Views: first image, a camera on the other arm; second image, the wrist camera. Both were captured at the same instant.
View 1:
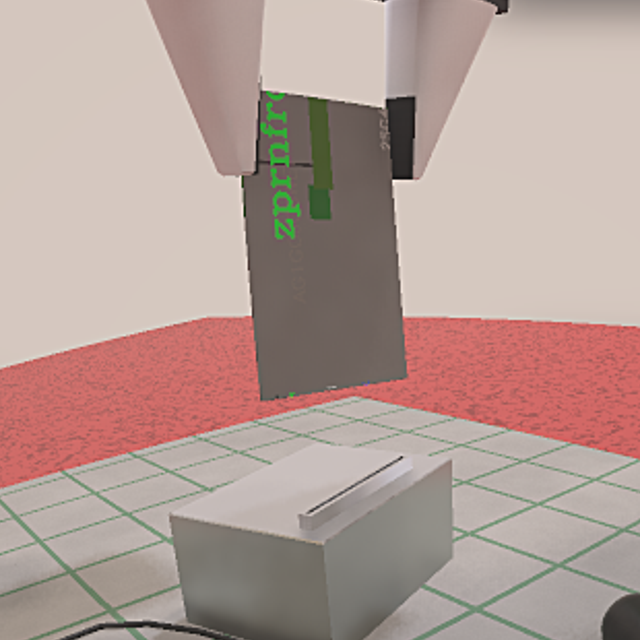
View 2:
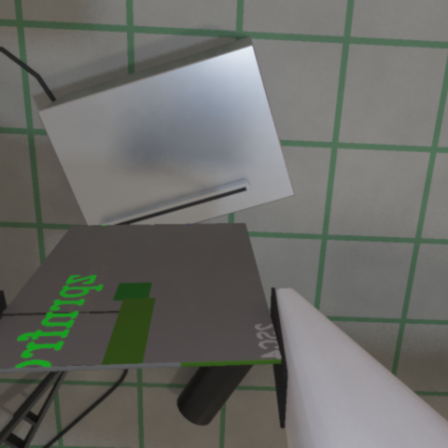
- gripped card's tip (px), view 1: (339, 389)
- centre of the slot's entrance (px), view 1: (360, 481)
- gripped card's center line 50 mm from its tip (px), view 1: (325, 216)
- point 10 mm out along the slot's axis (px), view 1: (358, 449)
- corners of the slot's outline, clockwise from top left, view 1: (306, 511), (401, 456), (405, 457), (311, 512)
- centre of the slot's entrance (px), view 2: (174, 209)
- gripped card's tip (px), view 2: (159, 225)
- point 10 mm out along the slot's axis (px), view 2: (171, 219)
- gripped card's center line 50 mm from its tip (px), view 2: (144, 285)
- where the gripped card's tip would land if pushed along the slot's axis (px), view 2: (169, 196)
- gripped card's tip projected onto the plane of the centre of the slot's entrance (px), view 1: (345, 479)
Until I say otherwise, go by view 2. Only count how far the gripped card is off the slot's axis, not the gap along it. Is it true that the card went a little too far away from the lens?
No
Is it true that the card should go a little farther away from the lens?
Yes
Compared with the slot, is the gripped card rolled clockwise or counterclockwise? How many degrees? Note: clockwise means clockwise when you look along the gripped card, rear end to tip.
clockwise, 17.2°
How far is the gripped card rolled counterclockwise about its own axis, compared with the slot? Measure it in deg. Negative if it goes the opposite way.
-17.2
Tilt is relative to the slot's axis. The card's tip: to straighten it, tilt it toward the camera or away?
Toward, by 7.0°.
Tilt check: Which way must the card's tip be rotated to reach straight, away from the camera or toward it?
The tip must be rotated 7.0° toward the camera.
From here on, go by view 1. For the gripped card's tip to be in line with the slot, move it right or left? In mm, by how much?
right, 4.4 mm
